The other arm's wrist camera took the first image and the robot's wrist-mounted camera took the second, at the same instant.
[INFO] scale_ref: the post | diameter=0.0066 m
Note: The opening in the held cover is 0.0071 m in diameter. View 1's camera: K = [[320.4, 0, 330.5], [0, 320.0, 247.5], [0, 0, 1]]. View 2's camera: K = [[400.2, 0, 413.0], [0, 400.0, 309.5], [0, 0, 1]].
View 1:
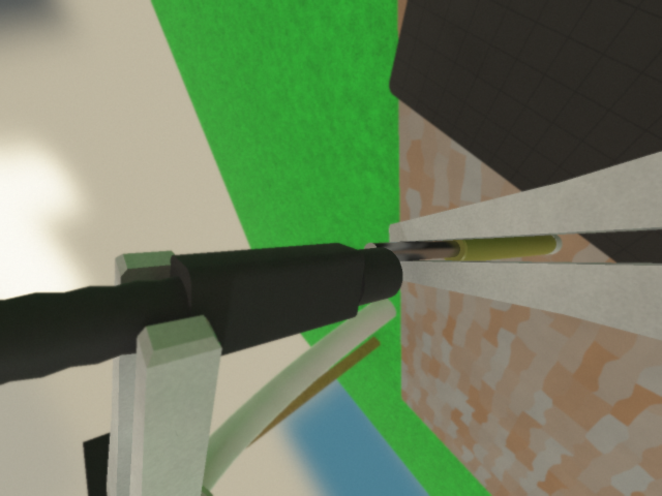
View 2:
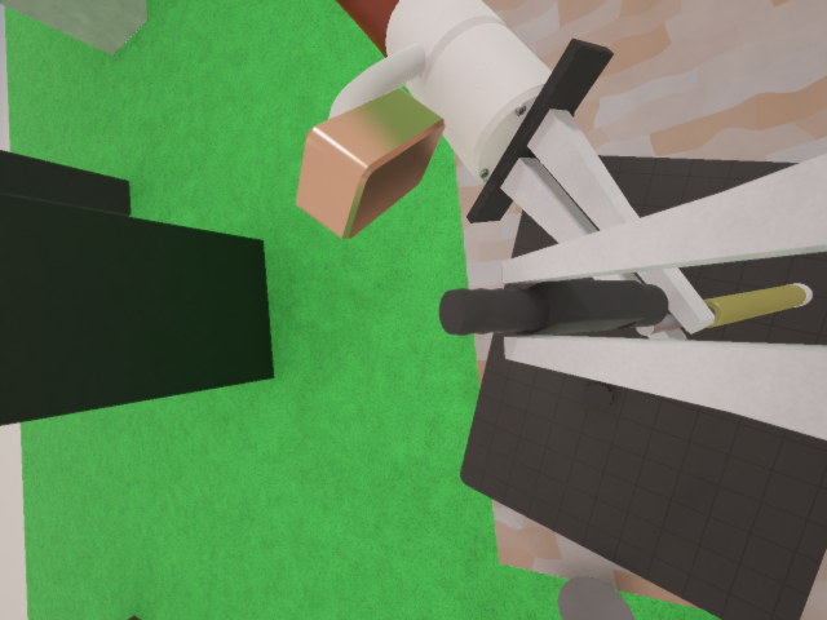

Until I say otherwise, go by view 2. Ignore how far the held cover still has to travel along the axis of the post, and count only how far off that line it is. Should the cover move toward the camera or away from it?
away
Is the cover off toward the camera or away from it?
toward
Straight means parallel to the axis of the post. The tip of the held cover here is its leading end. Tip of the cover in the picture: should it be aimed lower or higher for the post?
higher
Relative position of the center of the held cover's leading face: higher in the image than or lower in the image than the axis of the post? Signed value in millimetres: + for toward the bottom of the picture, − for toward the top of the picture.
-7
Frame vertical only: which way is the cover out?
Toward the top
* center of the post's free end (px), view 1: (370,253)
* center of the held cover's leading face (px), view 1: (382,272)
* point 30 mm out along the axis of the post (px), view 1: (284,258)
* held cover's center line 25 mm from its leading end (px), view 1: (315,284)
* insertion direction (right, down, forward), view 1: [0.80, -0.03, 0.60]
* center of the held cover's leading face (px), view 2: (646,305)
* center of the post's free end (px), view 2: (644,326)
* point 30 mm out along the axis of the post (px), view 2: (591,337)
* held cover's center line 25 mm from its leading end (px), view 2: (602,306)
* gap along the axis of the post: 1 mm
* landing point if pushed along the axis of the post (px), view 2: (647,304)
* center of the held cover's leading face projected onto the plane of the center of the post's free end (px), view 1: (384,272)
